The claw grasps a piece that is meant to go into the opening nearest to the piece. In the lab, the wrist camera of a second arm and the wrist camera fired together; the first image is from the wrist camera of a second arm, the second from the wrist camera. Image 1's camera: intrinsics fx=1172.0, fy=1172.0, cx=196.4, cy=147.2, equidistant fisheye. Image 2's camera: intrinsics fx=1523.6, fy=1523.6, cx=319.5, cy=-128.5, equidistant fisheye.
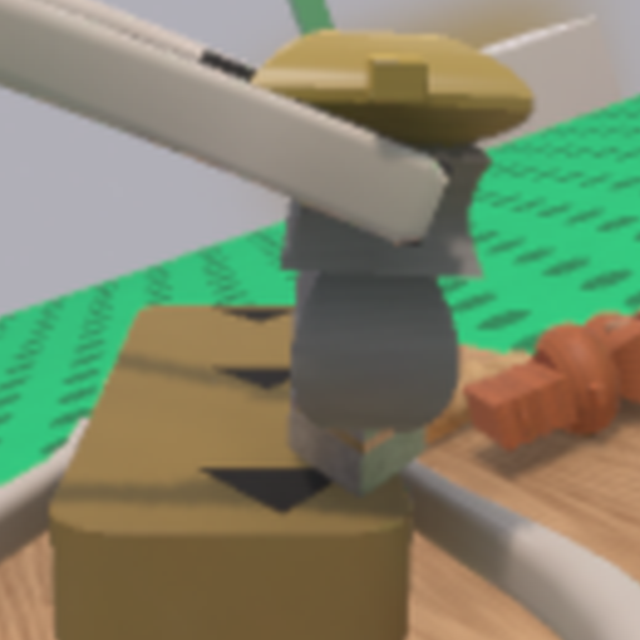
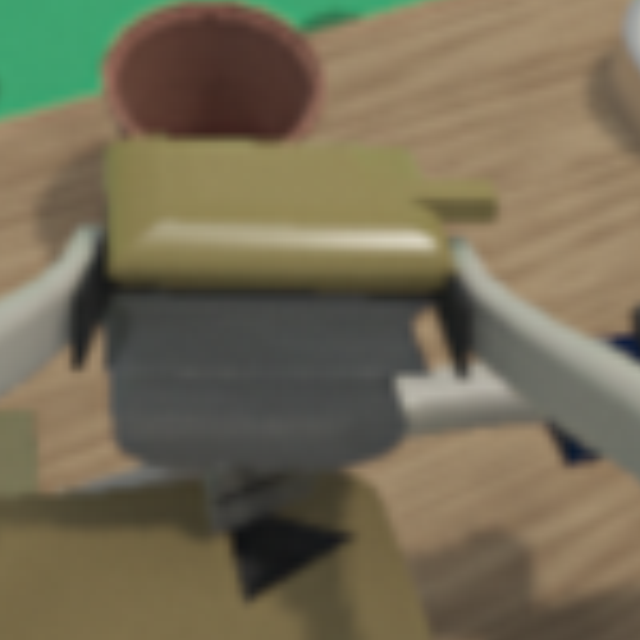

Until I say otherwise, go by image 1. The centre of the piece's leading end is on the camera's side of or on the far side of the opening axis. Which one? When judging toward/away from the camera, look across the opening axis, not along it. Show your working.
Image 1: tip at [356, 467], opening at [278, 482]
Image 2: tip at [242, 495], opening at [274, 546]
Let g be the gap along the axis, d the offset away from image 1's camera, and s the offset to the right in image 1
s ≈ 9.3 mm
In image 1 it looks 1.8 mm out along the axis: 0.95 g + 0.32 d - 0.01 s = 1.8
In image 2 it looks -4.5 mm across the axis (right is positive): -0.99 d - 0.13 s = -4.5
Solving: g = 0.9 mm, d = 3.3 mm
So: Far side
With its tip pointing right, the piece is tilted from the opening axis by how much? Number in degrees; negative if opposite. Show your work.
Tip at [356, 467]
50 mm back along its center line: [383, 50]
If it were straight, that would be at [361, 49]
The difference has a component of 20.2 px right
At about 8.69 px/mm, that's 20.2 / 8.69 = 2.3 mm
Its back end leans asin(2.3 / 50) = 3° that way, so its tip points left
So: -3
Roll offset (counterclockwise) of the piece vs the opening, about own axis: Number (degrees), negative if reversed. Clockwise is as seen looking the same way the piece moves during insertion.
-4
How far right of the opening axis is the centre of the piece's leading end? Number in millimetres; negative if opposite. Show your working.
Tip at [356, 467], opening at [278, 482]
Gap along the axis ≈ 0.9 mm
Pushed straight in, it lands at [356, 474]
Its miss has a component of 77.6 px right
Scale that way ≈ 8.35 px/mm
Offset = 77.6 / 8.35 = 9.3 mm
So: 9.3
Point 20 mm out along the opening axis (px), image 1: [280, 318]
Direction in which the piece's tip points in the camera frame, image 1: [-0.03, 0.99, 0.12]
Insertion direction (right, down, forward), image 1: [0.00, 1.00, 0.04]
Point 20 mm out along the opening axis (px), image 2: [276, 438]
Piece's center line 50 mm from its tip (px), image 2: [277, 186]
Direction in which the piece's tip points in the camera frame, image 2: [-0.11, 0.95, 0.31]
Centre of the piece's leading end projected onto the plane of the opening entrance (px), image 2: [242, 500]
